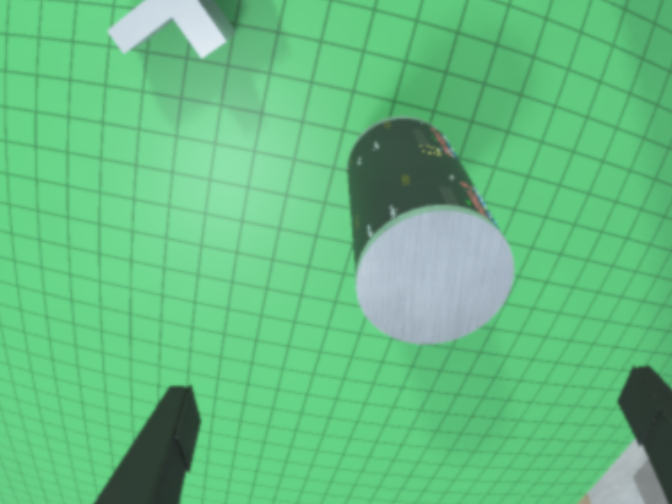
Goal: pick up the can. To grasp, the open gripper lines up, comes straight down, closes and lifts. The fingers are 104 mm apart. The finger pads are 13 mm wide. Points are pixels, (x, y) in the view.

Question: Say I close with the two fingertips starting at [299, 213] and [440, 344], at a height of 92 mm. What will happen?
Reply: It slips out as the fingers close.
